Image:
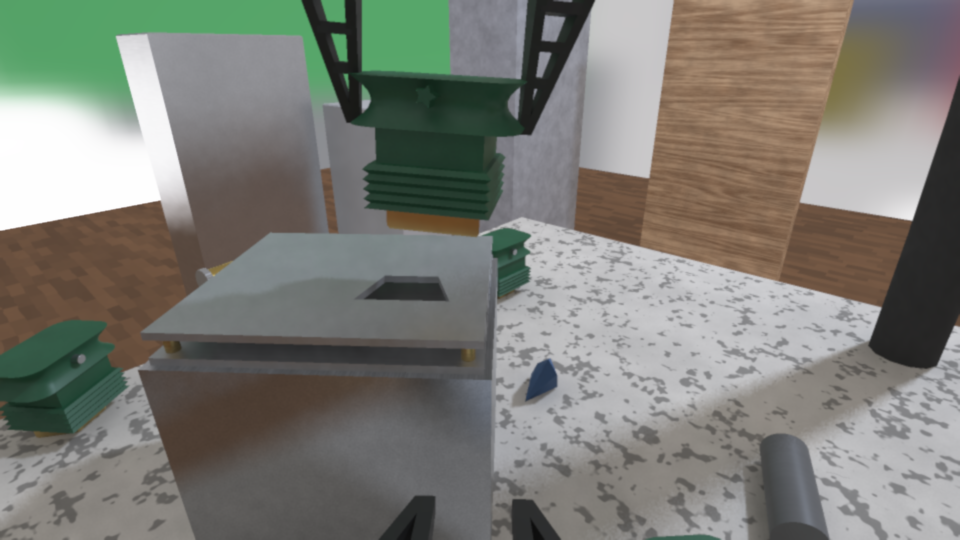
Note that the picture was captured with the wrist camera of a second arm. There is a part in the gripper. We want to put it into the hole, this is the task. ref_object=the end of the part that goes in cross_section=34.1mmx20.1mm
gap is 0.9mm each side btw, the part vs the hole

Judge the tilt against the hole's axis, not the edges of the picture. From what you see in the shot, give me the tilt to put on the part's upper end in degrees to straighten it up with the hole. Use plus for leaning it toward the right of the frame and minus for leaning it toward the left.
-3°
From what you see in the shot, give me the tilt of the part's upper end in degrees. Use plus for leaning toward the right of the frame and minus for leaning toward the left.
3°
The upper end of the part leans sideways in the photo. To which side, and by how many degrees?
Right, 3°
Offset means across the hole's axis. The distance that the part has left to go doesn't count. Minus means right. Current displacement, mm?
-14 mm
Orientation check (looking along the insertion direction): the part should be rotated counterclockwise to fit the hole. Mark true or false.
True
